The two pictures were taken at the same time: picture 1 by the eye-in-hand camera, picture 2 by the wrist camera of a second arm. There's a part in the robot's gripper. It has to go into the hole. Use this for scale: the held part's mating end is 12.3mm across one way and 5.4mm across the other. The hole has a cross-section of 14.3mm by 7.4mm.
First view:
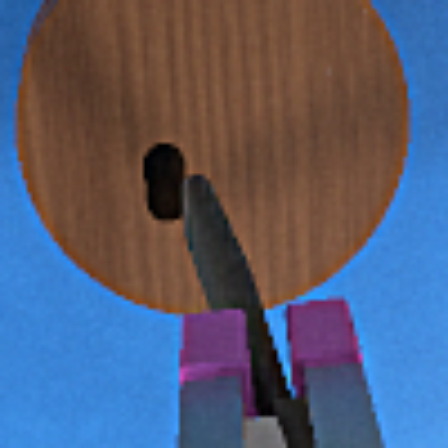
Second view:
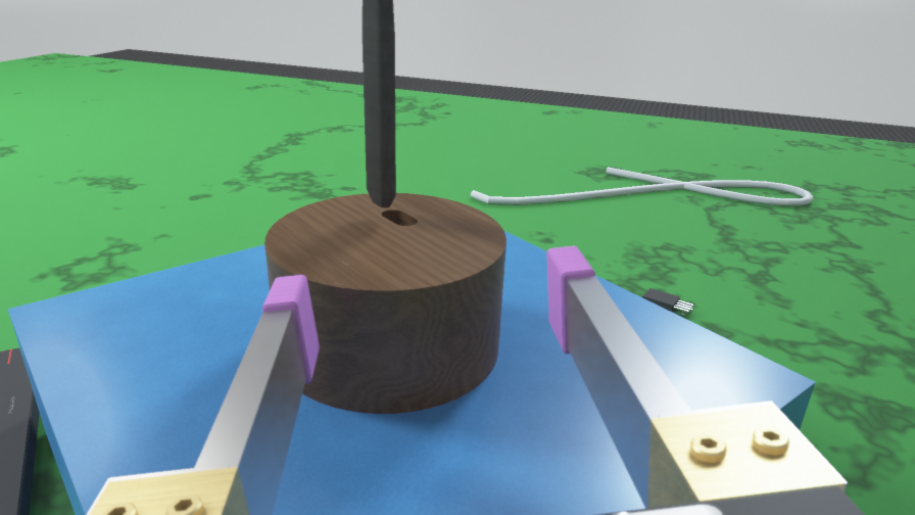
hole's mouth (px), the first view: (165, 183)
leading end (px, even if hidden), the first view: (195, 203)
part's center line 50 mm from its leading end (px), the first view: (231, 293)
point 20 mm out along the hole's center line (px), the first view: (175, 212)
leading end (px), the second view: (381, 204)
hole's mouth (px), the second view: (399, 217)
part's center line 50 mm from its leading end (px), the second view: (378, 31)
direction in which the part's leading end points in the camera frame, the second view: [-0.03, 0.90, 0.44]
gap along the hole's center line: 4.4 mm
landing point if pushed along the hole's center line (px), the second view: (381, 217)
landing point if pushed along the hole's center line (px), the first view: (192, 197)
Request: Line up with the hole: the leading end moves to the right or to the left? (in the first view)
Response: left
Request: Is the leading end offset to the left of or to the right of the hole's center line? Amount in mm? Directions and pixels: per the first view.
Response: right, 4.7 mm
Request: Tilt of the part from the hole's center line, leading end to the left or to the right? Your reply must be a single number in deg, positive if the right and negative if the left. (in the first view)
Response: 0
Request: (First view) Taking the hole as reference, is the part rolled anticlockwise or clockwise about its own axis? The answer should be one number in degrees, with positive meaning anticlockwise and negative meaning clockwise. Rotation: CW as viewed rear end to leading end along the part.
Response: -2
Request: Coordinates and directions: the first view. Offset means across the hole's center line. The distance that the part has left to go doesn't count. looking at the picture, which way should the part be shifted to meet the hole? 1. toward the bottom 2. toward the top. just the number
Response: 2
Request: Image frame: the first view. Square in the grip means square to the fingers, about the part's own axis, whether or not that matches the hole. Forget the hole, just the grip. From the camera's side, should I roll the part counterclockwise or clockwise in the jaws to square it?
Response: counterclockwise
